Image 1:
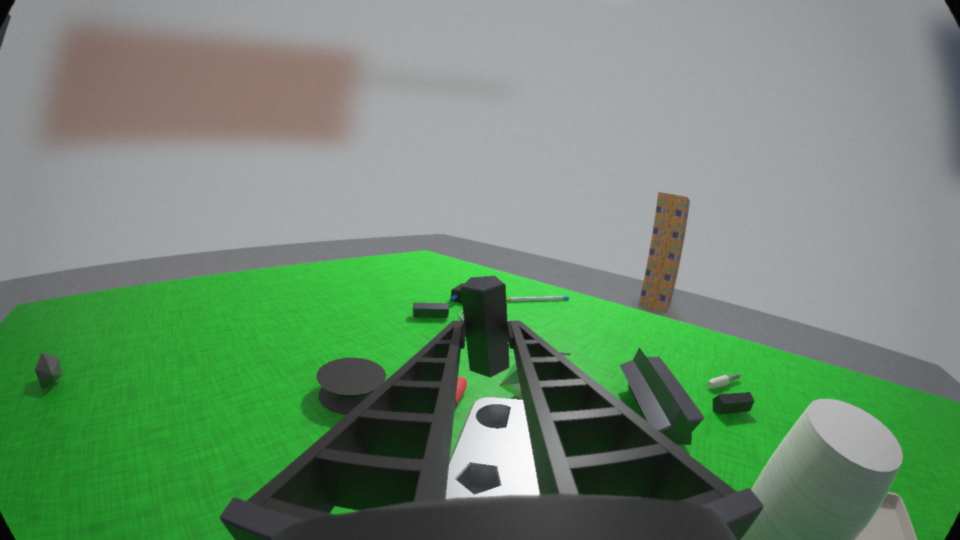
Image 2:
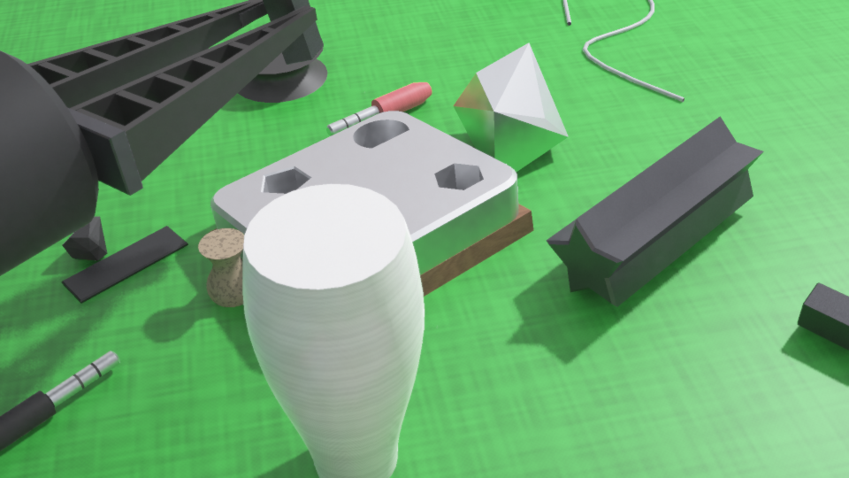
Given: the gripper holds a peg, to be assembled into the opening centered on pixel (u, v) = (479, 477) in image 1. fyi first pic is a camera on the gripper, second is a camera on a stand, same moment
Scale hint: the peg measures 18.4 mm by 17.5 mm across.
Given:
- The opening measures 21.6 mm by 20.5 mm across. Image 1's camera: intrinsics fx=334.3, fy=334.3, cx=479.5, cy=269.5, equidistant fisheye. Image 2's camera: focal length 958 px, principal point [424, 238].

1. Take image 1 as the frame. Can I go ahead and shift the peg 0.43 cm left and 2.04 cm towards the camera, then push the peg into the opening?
No. Swing the peg's tail end 4 deg right and 7 deg away from the camera, pivoting on its tip. Twist it 12 deg clockwise, as seen from its tail end. Then make that move, and push it straight in.
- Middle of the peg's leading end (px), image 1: [489, 366]
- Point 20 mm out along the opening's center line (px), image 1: [479, 448]
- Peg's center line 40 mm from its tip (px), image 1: [483, 286]
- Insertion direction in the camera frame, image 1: [0.00, 0.98, 0.21]
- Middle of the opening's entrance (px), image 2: [284, 180]
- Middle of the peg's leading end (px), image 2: [302, 53]
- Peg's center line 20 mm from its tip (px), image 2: [287, 10]
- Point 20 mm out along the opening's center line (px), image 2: [275, 141]
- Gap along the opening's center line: 5.36 cm
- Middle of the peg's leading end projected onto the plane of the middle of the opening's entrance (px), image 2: [323, 162]
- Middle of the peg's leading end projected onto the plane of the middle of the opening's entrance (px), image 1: [488, 450]
